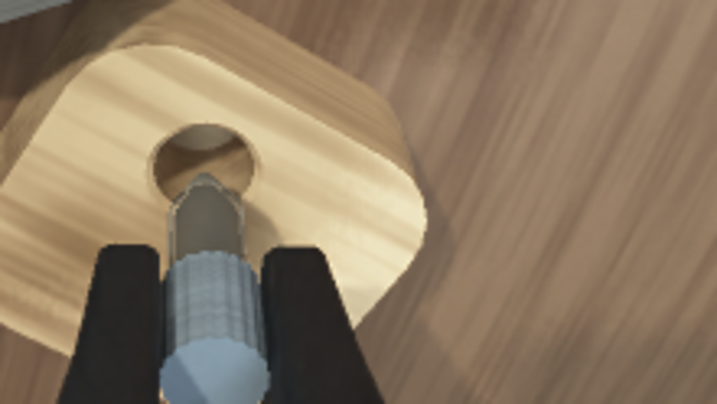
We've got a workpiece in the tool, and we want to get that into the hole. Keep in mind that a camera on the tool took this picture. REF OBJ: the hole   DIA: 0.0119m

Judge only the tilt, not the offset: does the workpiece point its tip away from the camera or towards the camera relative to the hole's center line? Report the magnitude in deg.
0°

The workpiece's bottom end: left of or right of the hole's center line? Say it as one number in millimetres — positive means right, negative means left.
0

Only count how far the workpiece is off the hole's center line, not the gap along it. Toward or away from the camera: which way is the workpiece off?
Toward the camera

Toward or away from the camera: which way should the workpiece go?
Away from the camera

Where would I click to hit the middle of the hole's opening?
(204, 173)

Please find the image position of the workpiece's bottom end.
(204, 179)

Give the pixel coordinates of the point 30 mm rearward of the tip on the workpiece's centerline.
(212, 348)

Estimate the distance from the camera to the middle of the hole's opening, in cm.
15.2 cm

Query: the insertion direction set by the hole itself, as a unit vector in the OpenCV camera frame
[0.00, -0.49, 0.87]

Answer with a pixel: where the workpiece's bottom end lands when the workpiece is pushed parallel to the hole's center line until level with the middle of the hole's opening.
(203, 167)
